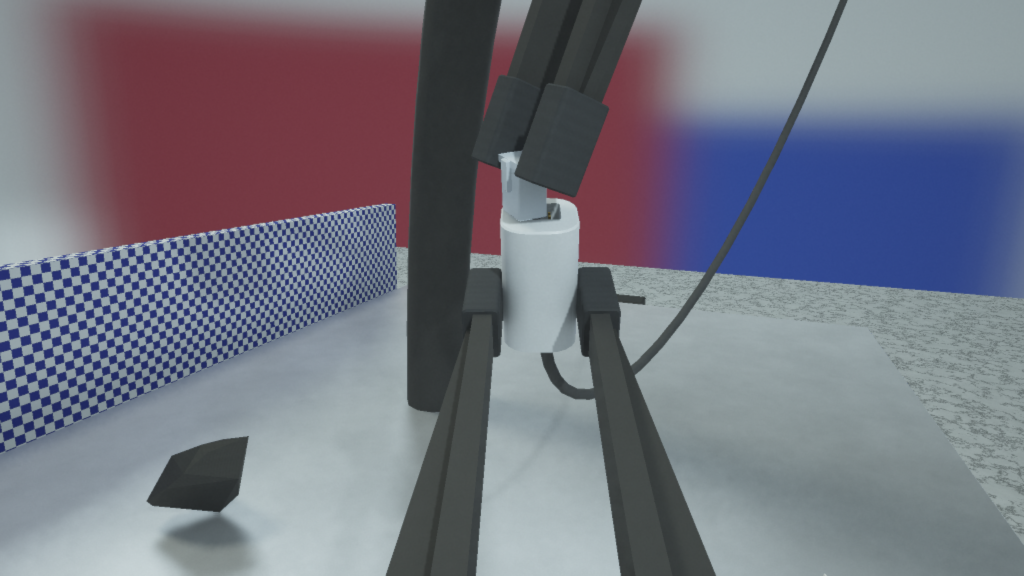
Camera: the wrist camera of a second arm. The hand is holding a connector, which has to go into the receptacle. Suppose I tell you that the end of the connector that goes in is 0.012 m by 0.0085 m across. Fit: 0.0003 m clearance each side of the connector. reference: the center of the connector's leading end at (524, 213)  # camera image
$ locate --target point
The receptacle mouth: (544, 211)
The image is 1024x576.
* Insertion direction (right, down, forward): [0.02, 0.88, 0.47]
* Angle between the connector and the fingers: 26°
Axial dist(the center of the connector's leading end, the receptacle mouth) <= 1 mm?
Yes
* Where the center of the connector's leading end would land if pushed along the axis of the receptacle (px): (524, 214)
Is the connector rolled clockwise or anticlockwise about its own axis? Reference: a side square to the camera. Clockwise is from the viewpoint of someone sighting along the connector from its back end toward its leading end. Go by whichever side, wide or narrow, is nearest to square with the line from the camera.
Anticlockwise
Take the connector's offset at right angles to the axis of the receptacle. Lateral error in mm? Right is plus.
-5.6 mm
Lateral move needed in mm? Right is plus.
5.6 mm
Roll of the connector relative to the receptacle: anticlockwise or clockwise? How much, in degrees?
Anticlockwise, 25°
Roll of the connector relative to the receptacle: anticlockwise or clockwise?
Anticlockwise
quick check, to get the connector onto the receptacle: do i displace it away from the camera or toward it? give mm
away from the camera, 2.5 mm
